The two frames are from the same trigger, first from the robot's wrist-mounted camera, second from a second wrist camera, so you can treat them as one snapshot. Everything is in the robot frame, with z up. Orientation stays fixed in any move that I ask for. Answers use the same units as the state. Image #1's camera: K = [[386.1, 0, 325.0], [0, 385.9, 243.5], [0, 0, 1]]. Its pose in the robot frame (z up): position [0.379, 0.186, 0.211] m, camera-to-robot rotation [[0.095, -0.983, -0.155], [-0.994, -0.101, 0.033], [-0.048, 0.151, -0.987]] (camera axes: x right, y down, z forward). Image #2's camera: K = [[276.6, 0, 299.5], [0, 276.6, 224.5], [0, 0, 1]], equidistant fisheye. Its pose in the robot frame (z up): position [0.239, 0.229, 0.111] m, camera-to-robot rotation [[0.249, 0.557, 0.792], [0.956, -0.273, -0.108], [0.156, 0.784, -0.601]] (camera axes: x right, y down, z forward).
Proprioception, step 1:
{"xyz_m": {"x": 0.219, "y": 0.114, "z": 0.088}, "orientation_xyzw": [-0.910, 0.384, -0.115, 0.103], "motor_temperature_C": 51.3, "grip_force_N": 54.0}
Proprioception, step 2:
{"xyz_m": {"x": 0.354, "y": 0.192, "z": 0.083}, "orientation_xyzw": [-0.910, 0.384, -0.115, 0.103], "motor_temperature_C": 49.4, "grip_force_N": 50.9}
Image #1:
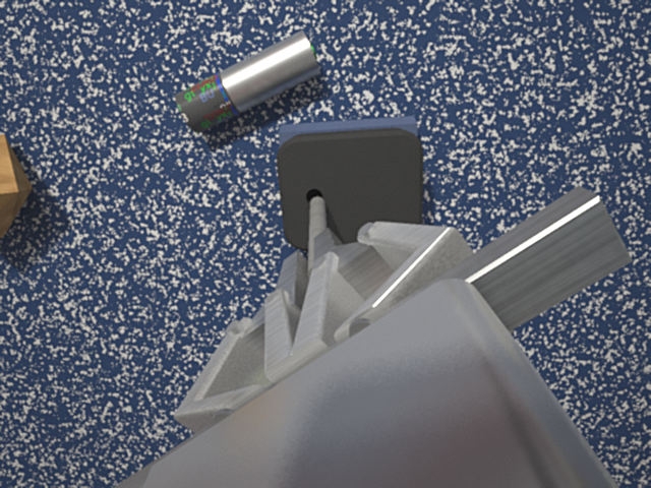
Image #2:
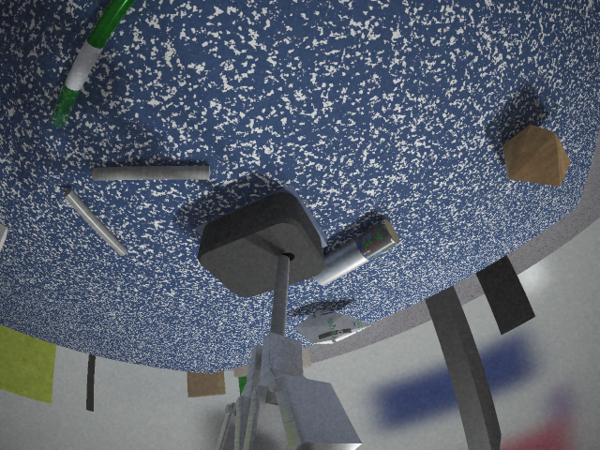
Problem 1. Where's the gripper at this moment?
{"x": 0.354, "y": 0.192, "z": 0.083}
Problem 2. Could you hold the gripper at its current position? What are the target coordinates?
{"x": 0.354, "y": 0.192, "z": 0.083}
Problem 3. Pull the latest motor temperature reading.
49.4 C
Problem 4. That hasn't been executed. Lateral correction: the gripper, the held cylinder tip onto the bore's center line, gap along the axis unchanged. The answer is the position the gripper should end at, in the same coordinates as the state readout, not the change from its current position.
{"x": 0.356, "y": 0.194, "z": 0.083}
